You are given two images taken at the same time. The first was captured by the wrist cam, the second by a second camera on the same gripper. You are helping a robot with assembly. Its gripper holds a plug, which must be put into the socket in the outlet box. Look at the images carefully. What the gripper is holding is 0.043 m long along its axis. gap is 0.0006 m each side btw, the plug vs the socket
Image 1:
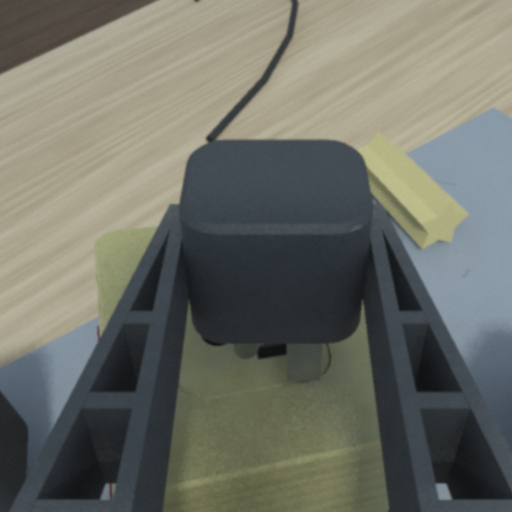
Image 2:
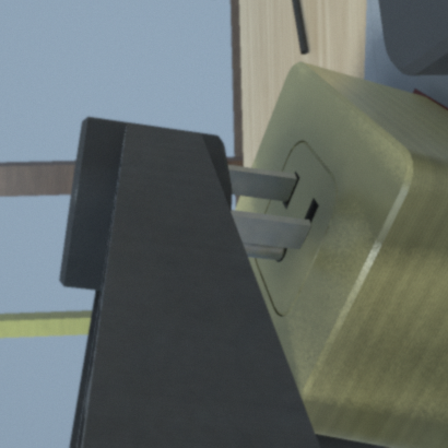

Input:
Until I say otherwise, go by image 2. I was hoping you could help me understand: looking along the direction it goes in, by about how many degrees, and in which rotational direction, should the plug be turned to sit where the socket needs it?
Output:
16° counterclockwise
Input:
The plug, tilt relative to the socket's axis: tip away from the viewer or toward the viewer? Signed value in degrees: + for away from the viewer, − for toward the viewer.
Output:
-3
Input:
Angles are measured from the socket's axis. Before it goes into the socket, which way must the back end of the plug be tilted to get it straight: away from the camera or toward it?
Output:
The back end must be tilted 3° toward the camera.
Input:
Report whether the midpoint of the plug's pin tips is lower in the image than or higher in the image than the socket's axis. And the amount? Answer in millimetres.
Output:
1 mm lower
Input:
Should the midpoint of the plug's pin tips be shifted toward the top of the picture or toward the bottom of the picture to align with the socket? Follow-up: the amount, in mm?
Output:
1 mm up
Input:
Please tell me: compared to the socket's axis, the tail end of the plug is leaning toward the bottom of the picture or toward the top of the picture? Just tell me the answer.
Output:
down
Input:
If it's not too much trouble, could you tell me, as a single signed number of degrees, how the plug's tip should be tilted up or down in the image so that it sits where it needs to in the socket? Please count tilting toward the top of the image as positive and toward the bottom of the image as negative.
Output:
-6°
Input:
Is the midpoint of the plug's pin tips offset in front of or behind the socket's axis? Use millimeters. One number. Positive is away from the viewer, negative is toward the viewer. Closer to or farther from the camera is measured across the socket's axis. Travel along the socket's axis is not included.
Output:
-11
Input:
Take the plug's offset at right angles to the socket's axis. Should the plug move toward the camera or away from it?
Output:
away
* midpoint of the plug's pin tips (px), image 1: [276, 350]
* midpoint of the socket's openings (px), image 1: [244, 328]
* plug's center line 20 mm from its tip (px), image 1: [276, 280]
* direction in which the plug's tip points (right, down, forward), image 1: [0.00, 0.80, 0.59]
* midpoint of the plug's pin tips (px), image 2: [290, 229]
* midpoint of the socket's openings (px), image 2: [290, 224]
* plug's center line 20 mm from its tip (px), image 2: [191, 216]
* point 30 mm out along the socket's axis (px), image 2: [158, 192]
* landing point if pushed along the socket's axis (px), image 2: [311, 234]
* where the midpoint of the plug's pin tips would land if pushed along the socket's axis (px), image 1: [273, 364]
